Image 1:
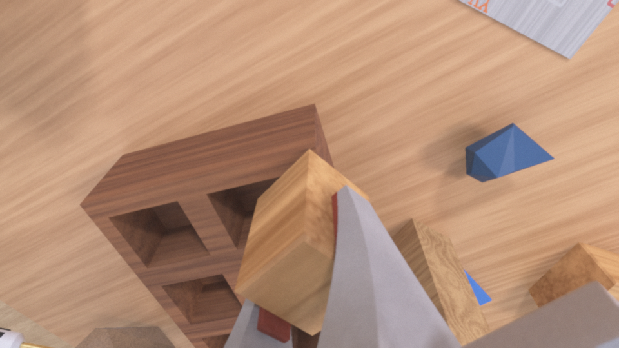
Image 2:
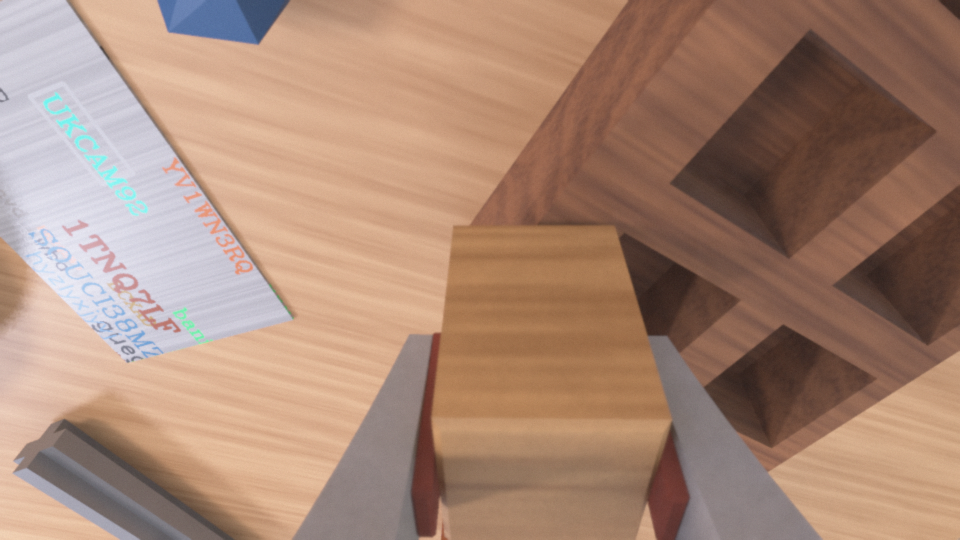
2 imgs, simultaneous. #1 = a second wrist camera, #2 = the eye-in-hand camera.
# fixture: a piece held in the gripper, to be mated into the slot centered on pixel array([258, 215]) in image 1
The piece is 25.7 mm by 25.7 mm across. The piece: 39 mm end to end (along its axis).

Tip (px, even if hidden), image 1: (312, 195)
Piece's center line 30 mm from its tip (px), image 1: (309, 264)
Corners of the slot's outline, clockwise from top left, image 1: (206, 194), (282, 175), (306, 235), (237, 249)
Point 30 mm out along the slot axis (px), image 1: (244, 286)
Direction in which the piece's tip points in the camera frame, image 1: [0.03, -0.54, 0.84]
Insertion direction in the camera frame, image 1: [0.01, -0.55, 0.84]
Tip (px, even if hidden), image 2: (530, 283)
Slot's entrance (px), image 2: (633, 317)
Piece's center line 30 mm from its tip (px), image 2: (540, 427)
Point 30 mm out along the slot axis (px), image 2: (674, 459)
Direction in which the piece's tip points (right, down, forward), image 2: [0.02, -0.61, 0.79]
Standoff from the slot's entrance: 0.5 mm
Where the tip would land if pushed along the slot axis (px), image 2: (530, 282)
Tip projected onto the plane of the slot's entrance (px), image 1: (312, 194)

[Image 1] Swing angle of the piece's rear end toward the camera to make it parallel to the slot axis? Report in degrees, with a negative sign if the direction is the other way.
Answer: -1

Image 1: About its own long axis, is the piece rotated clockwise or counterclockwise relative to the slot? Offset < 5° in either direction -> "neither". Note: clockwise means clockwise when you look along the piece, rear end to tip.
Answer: Counterclockwise

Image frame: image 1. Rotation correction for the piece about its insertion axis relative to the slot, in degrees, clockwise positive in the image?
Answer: +32

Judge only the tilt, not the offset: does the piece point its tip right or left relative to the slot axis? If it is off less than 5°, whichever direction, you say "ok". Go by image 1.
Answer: ok

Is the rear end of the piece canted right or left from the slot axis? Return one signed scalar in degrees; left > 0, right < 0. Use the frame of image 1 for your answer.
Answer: +1

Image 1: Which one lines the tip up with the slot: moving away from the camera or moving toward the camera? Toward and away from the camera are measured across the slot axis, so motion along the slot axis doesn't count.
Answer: Away
